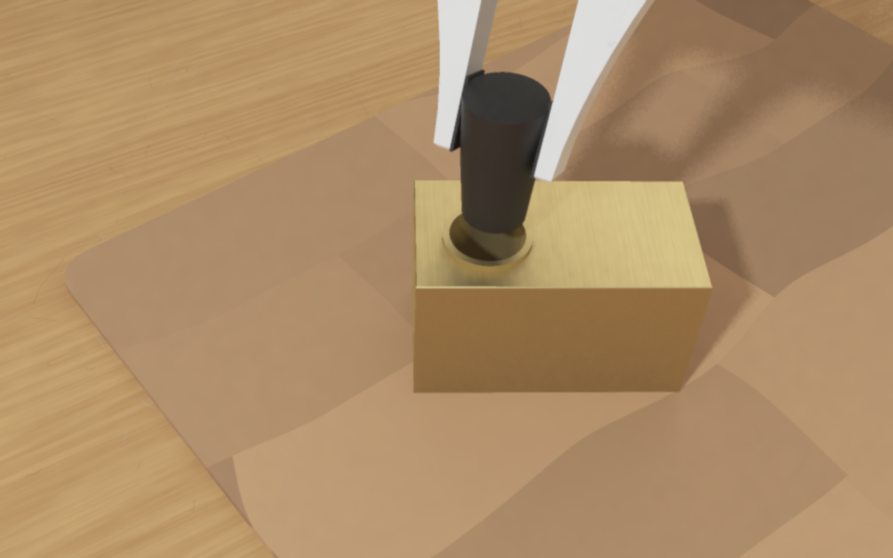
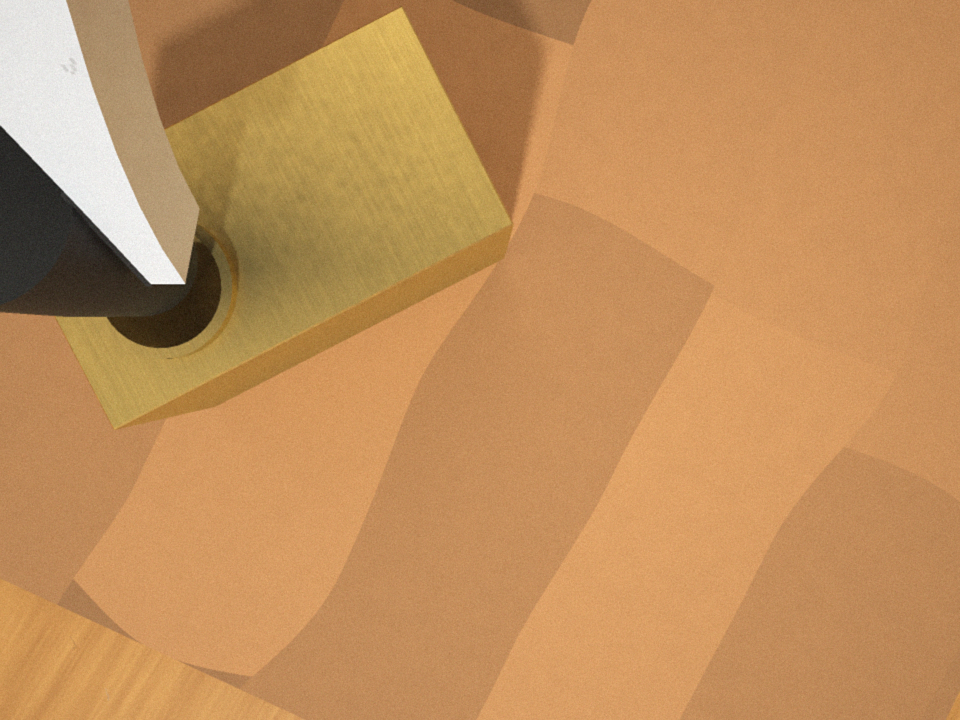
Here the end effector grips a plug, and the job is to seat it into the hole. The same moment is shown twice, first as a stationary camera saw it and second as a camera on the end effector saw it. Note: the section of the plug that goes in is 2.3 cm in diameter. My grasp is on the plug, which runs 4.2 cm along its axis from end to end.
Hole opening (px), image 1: (487, 233)
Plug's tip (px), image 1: (493, 211)
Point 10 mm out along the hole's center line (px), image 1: (489, 209)
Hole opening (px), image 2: (159, 286)
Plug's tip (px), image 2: (143, 262)
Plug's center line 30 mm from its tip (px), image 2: (33, 227)
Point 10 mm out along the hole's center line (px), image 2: (132, 281)
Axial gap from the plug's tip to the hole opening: 5.8 mm
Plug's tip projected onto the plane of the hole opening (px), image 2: (158, 266)
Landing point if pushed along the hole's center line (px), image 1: (492, 225)

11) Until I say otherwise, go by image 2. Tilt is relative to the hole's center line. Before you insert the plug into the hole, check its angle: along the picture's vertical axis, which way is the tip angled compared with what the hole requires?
Down

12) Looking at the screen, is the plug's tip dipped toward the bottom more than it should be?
Yes

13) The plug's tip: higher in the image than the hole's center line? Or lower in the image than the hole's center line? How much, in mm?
Higher, 3.7 mm

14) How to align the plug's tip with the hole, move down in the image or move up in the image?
Down

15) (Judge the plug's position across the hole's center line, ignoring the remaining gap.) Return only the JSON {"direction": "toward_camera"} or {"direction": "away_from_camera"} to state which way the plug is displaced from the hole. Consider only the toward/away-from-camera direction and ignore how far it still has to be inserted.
{"direction": "away_from_camera"}

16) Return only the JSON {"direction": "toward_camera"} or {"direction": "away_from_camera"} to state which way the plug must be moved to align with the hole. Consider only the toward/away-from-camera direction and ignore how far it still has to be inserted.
{"direction": "toward_camera"}

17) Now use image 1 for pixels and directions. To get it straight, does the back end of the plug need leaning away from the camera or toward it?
Toward the camera

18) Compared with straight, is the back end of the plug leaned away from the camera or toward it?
Away from the camera

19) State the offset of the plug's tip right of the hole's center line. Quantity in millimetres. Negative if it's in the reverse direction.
+1.2

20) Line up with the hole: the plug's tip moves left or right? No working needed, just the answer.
Left
